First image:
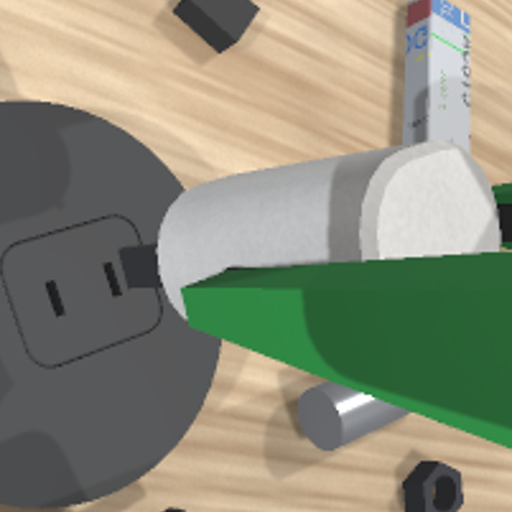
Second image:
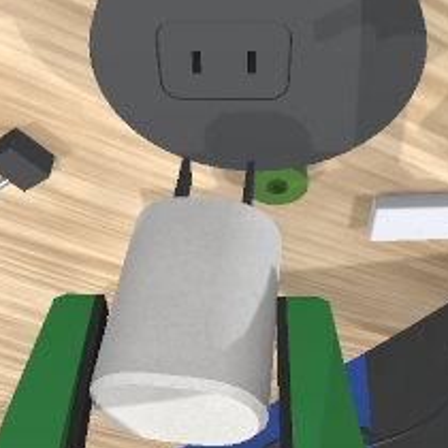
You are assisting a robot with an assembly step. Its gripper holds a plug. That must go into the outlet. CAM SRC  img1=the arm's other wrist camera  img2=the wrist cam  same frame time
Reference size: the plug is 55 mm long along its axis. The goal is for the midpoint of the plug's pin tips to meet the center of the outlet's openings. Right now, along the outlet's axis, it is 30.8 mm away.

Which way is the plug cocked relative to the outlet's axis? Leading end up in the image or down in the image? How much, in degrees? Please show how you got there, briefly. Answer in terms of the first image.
Leading end at [157, 256]
50 mm back along its center line: [413, 237]
If it were straight, that would be at [373, 178]
The difference has a component of 70.5 px down in the image
At about 8.98 px/mm, that's 70.5 / 8.98 = 7.9 mm
Its back end leans asin(7.9 / 50) = 9° that way, so its leading end points up in the image
Final answer: 9° up

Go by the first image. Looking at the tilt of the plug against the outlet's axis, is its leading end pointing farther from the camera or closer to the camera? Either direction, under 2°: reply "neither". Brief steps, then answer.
If it were straight, the plug would be seen about 30° from end-on
It's seen about 35° from end-on
Its back end leans 35 - 30 = 5° farther from the camera, so its leading end points closer to the camera
Final answer: Closer

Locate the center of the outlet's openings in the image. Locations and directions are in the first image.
[84, 288]

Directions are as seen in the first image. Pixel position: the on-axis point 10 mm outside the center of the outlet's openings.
[105, 281]

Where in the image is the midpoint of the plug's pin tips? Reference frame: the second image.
[219, 170]

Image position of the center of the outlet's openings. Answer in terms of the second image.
[224, 62]

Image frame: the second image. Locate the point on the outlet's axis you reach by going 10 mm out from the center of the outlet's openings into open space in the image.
[222, 93]

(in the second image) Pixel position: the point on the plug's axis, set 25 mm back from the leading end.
[202, 266]

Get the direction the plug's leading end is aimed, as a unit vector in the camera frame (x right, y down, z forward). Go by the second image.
[0.08, -0.57, 0.82]

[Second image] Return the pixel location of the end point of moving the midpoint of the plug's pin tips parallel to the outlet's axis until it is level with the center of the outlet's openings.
[224, 65]

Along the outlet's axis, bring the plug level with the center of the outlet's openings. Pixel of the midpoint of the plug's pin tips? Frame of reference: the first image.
[82, 284]

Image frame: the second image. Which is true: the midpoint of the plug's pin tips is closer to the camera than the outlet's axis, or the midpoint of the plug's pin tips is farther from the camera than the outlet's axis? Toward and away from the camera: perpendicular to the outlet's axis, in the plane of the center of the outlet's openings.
Farther

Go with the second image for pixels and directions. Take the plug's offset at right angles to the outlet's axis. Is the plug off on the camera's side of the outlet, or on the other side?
the other side
